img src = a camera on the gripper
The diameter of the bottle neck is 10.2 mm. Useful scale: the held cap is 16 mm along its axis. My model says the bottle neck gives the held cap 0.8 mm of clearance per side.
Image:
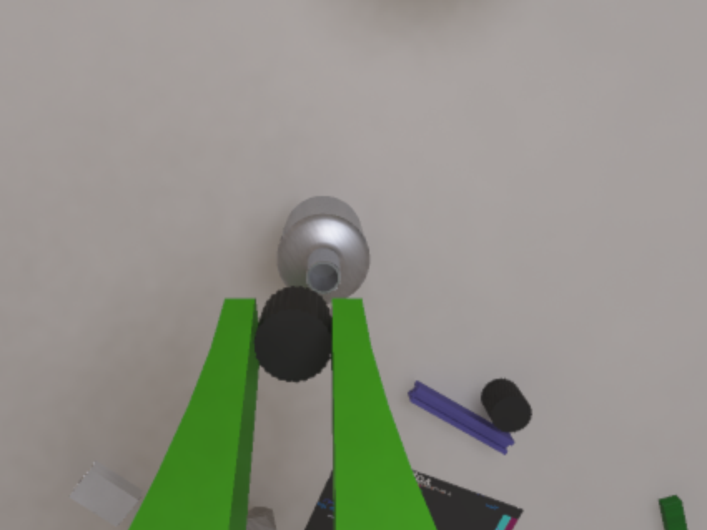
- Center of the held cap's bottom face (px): (296, 319)
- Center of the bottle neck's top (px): (323, 277)
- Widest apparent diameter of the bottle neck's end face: 35 px
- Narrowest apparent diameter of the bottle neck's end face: 33 px
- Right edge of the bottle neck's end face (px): (341, 278)
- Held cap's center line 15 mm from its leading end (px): (293, 345)
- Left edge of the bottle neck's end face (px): (306, 276)
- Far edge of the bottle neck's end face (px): (322, 294)
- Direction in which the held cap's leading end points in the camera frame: [0.00, -0.26, 0.97]
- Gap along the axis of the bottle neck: 36.4 mm
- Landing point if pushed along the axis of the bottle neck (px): (301, 275)
